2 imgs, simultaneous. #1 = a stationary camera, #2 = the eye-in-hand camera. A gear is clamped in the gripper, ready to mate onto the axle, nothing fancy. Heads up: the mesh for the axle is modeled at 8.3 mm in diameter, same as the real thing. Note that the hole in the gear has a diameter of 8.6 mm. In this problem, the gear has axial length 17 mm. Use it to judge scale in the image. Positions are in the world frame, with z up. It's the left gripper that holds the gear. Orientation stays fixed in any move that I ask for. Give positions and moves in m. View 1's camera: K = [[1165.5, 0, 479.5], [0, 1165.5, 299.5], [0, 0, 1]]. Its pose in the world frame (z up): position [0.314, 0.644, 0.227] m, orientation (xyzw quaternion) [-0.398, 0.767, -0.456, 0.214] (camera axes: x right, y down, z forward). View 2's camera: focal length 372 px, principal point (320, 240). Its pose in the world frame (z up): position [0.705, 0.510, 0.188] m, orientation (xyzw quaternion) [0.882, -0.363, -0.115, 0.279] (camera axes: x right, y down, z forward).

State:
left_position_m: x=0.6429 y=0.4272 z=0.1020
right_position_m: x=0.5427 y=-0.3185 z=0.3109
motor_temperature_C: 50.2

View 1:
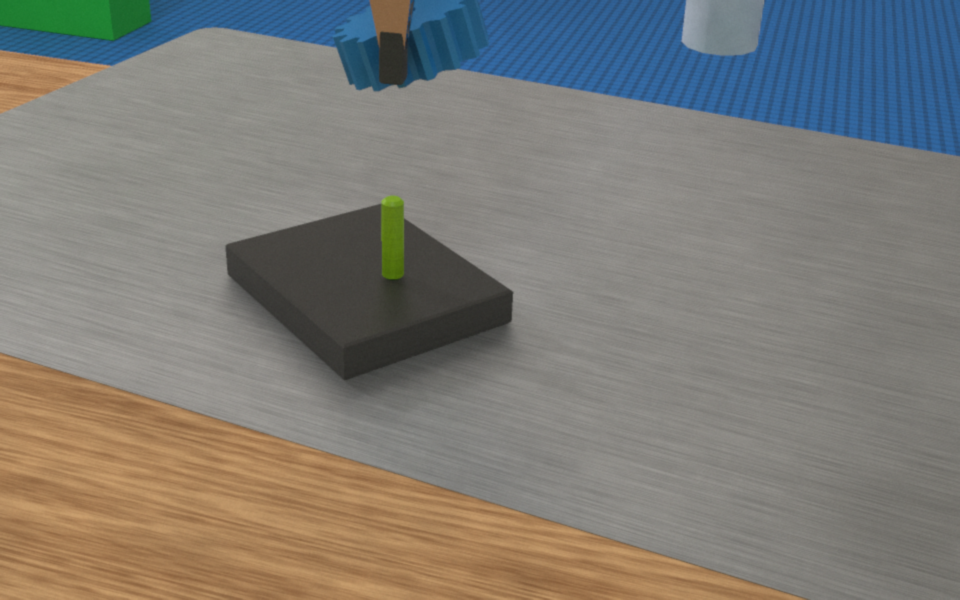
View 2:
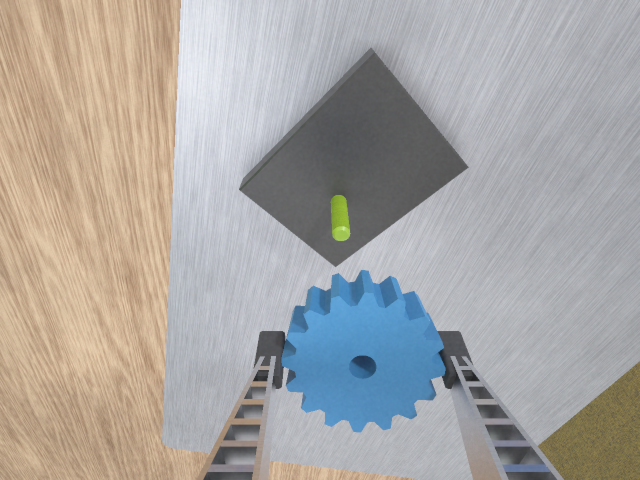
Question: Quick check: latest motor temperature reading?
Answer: 50.2 C
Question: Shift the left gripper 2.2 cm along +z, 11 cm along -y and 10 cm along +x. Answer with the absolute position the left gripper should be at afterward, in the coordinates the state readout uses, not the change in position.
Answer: x=0.7429 y=0.3172 z=0.1240
